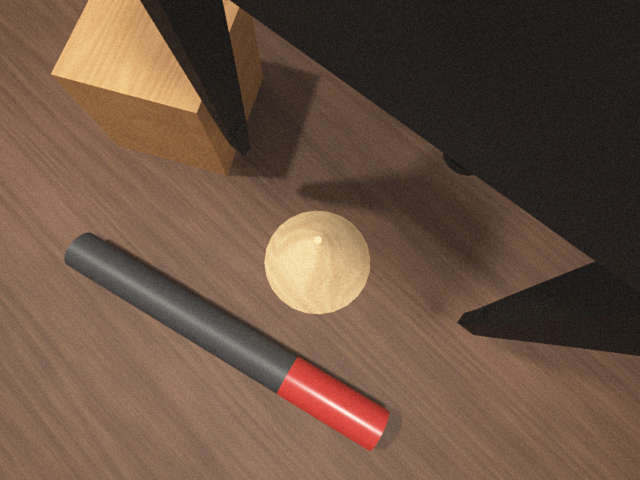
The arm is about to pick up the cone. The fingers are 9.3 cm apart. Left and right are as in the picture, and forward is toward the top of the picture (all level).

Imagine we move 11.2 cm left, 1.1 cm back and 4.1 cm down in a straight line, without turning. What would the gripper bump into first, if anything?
The marker
